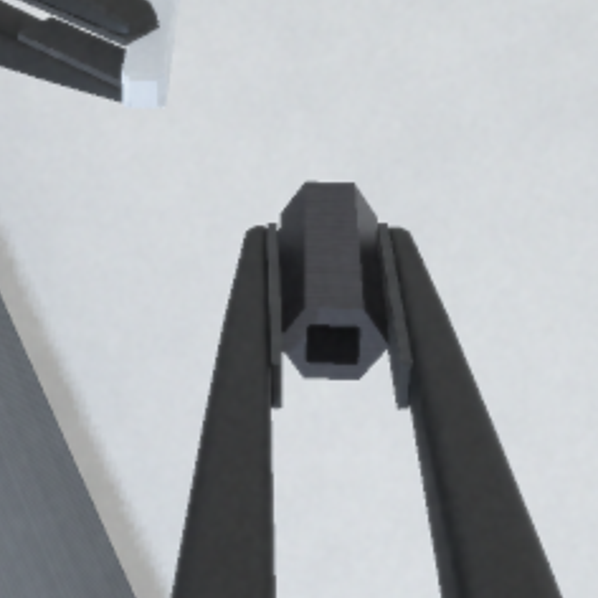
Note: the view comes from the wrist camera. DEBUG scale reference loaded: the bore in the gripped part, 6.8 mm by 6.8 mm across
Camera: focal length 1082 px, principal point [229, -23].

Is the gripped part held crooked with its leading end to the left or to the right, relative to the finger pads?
Right
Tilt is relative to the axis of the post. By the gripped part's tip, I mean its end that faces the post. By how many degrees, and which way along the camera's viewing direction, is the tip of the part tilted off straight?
2° toward the camera
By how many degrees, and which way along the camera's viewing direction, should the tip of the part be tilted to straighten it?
2° away from the camera
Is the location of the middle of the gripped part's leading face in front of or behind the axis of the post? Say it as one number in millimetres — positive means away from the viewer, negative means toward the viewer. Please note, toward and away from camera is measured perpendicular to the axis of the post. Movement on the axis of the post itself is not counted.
15.5
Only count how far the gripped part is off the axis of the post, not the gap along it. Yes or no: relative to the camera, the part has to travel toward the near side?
Yes
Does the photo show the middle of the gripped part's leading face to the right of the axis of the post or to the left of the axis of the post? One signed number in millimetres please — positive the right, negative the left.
27.3
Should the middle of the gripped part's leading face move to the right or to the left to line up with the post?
Left
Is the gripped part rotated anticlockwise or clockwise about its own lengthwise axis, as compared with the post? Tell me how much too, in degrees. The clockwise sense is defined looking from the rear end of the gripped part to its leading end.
0°
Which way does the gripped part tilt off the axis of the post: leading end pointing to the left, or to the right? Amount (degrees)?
Right, 2°
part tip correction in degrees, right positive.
-2
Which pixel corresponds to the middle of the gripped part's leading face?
[328, 214]
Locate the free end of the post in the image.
[143, 93]
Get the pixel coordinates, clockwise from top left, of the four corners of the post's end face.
[124, 77], [160, 77], [161, 108], [126, 108]
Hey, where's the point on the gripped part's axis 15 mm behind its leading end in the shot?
[330, 288]
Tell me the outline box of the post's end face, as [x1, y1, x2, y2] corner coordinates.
[124, 77, 161, 108]
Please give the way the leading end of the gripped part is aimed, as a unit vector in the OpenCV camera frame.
[0.06, -0.47, 0.88]
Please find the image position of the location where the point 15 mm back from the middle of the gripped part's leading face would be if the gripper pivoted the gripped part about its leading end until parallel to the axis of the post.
[335, 285]
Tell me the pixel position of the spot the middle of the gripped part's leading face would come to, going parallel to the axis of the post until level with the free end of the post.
[325, 184]
